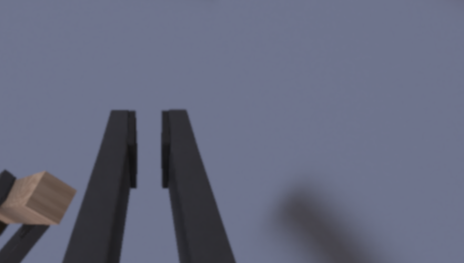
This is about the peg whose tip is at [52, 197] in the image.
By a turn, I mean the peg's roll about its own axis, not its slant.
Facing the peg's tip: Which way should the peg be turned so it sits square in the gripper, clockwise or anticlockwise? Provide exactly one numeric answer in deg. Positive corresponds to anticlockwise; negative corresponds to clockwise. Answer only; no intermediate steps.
-4.2
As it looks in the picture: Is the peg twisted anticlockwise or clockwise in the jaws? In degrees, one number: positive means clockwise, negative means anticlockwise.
-4.2
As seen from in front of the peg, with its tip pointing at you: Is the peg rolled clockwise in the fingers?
No
